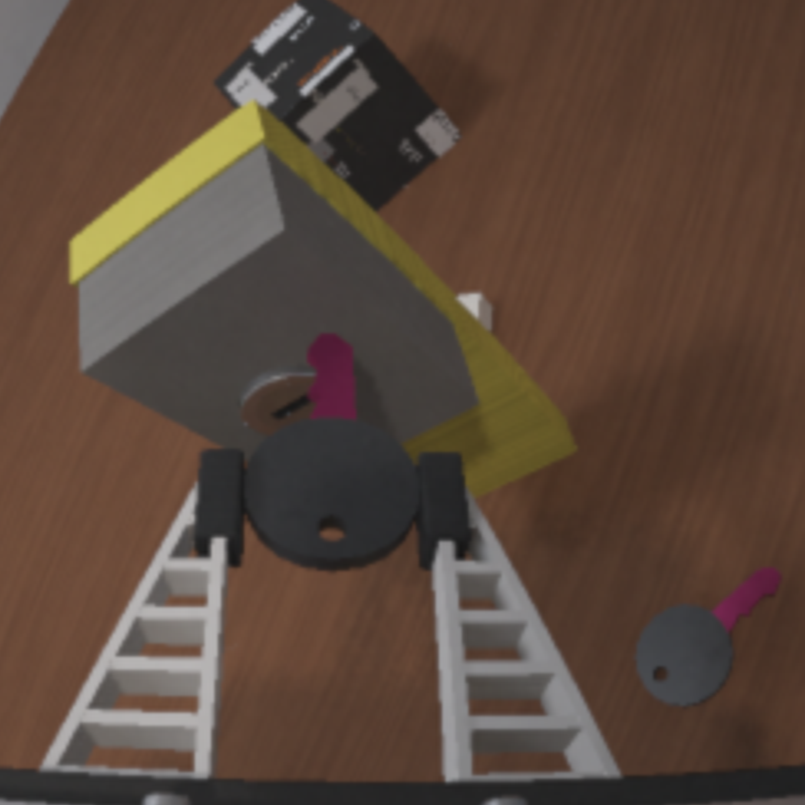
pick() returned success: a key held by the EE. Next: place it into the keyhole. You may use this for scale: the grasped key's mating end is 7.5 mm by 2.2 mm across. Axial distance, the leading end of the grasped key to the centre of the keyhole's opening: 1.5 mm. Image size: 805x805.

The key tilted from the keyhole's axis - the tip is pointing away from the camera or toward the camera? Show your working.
If it were straight, the key would be seen about 51° from end-on
It's seen about 44° from end-on
Its rear end leans 51 - 44 = 7° toward the camera, so its tip points away from the camera
Answer: away
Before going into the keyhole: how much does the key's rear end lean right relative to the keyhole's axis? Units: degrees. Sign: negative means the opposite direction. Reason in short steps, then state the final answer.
Tip at (327, 337)
30 mm back along its center line: (331, 487)
If it were straight, that would be at (365, 498)
The difference has a component of 31.5 px left
At about 7.08 px/mm, that's 31.5 / 7.08 = 4.4 mm
Its rear end leans asin(4.4 / 30) = 8° that way, so its tip points right
Answer: -8
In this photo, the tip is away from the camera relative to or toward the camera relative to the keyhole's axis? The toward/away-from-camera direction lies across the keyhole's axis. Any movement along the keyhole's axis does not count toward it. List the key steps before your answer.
Tip at (327, 337), keyhole at (292, 407)
Gap along the axis ≈ 1.5 mm
Pushed straight in, it lands at (326, 330)
Its miss has a component of 67.5 px toward the camera
Scale that way ≈ 3.53 px/mm
Offset = 67.5 / 3.53 = 19.1 mm
Answer: toward
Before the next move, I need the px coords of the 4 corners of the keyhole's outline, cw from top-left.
(269, 414), (305, 393), (315, 400), (279, 420)
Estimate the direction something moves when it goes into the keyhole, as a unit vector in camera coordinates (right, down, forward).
[-0.12, -0.89, 0.44]
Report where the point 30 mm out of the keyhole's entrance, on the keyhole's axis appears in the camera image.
(320, 555)
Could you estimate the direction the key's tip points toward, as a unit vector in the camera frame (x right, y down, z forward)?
[0.05, -0.84, 0.54]
